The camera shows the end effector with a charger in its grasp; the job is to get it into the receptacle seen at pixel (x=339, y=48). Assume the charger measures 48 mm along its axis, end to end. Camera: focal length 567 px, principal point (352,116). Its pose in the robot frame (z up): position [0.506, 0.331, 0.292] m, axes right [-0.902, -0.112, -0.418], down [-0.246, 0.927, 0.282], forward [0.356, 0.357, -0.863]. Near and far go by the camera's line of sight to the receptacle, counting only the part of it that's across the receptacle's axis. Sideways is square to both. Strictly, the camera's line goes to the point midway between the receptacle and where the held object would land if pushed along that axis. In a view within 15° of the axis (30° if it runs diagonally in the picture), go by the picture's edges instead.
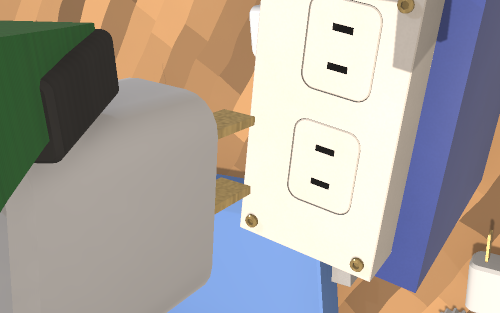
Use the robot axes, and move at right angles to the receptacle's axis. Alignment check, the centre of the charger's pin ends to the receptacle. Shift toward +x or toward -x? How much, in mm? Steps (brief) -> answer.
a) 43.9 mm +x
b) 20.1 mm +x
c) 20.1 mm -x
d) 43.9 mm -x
Move toward the bottom of the picture ≈ -10.9 mm, along [-0.58, 0.82, 0.00]
Move further from the camera ≈ 16.8 mm, along [0.82, 0.58, 0.00]
x: -10.9 × -0.58 + 16.8 × 0.82 = 20.1 mm
=> b
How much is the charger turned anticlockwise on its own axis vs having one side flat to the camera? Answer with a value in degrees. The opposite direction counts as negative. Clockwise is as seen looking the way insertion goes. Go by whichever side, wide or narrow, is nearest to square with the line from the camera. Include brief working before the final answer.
Across its tip, its midline runs from (236,188) to (240,112)
Square to the camera, that would run from (255,188) to (221,114)
So it's rolled about 33° clockwise
=> -33
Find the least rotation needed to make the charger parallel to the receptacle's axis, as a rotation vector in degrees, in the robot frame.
[-4, 0, 0]
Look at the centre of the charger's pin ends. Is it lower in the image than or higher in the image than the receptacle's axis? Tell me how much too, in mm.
lower, 10.9 mm
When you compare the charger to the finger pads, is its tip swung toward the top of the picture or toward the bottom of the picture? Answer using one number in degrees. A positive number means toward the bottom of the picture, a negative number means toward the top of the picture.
9
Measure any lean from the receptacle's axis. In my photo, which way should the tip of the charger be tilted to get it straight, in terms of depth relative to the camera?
Toward the camera
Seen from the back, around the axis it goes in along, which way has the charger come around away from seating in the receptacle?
Counterclockwise
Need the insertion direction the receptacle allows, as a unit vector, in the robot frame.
[0.00, 0.00, -1.00]
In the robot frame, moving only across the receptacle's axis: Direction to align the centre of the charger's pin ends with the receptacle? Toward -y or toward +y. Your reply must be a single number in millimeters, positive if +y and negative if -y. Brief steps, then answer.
Move toward the bottom of the picture ≈ -10.9 mm, along [-0.58, 0.82, 0.00]
Move further from the camera ≈ 16.8 mm, along [0.82, 0.58, 0.00]
y: -10.9 × 0.82 + 16.8 × 0.58 = 0.8 mm
=> 0.8
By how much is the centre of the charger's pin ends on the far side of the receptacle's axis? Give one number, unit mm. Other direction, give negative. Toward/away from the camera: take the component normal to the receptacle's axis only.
-16.8
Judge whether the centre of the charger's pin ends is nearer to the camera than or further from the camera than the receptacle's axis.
nearer
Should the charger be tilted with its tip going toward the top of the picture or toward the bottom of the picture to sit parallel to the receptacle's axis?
up
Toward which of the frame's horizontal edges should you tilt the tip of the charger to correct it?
Toward the top edge
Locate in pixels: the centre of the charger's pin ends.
(238,151)
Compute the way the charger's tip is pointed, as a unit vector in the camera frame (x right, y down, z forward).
[0.41, -0.21, 0.89]
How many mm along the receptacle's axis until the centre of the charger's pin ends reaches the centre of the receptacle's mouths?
81.4 mm
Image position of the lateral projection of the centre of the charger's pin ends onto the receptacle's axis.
(149,126)
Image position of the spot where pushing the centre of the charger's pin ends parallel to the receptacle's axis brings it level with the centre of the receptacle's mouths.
(400,60)
